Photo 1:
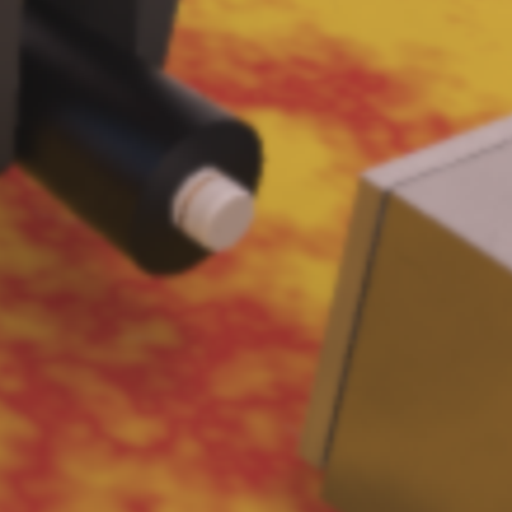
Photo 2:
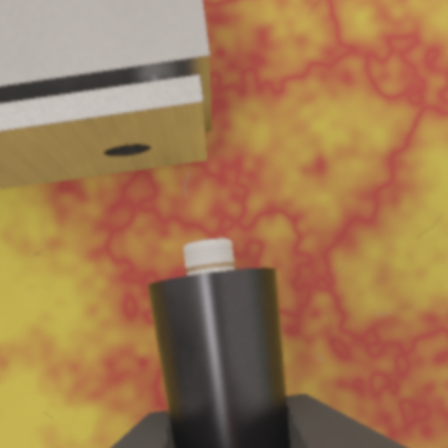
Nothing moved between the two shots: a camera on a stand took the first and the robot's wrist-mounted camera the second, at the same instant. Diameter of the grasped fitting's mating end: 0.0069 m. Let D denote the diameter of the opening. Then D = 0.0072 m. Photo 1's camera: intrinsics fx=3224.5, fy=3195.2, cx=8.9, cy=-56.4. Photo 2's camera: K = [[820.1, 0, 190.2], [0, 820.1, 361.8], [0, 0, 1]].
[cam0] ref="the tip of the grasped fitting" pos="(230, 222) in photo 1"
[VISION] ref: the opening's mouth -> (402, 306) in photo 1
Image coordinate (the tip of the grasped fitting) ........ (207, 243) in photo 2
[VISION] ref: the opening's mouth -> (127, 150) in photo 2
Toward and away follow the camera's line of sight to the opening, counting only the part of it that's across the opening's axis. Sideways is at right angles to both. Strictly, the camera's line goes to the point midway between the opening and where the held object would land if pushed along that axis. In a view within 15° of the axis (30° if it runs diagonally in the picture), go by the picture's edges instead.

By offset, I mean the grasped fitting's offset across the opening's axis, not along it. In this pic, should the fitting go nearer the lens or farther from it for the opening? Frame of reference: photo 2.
Farther

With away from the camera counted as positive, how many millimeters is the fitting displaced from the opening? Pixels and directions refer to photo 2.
-5 mm

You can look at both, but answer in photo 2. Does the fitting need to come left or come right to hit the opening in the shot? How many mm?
Left, 10 mm

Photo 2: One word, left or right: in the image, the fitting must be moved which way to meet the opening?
left
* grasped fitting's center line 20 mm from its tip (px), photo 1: (101, 129)
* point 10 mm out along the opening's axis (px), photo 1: (332, 258)
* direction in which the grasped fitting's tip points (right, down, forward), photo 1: [0.64, 0.44, -0.63]
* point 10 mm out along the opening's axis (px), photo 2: (136, 216)
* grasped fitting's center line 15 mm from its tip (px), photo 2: (220, 346)
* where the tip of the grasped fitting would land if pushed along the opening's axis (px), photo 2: (192, 133)
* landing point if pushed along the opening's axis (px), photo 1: (342, 300)
